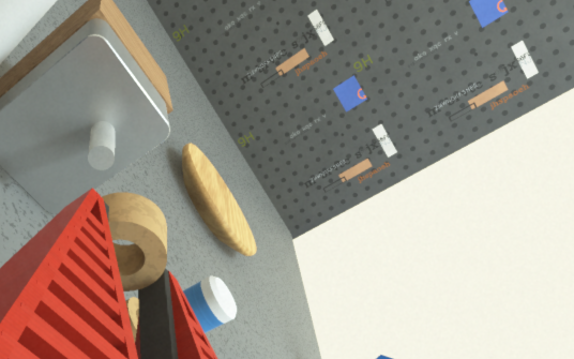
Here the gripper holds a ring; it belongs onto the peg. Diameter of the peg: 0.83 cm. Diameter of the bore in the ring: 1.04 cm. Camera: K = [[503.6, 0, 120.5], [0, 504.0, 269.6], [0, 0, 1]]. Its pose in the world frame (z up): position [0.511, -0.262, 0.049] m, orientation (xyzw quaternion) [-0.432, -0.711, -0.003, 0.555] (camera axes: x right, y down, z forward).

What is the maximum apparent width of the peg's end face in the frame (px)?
27
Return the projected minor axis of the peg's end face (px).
24
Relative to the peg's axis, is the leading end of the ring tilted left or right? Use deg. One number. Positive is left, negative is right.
-3
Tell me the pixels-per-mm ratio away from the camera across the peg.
3.0
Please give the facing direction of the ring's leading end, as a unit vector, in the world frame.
[-1.00, -0.01, 0.07]
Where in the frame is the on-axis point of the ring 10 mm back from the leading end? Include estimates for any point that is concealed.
(121, 254)
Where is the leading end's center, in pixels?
(124, 227)
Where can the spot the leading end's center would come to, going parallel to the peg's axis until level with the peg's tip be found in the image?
(123, 145)
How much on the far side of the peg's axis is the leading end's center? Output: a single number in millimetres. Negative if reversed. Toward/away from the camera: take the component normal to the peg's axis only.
-4.5
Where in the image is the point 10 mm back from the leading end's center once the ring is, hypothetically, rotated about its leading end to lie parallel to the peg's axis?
(124, 253)
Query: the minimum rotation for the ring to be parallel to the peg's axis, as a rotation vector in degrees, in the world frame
[0, -4, 0]
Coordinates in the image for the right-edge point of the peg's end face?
(114, 158)
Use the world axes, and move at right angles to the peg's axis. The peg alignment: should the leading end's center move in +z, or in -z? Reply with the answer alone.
-z
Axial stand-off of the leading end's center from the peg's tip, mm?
44.5 mm
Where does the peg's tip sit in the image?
(101, 158)
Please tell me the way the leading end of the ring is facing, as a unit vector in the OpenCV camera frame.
[0.06, -0.66, 0.75]
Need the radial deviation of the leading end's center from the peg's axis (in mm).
8.1
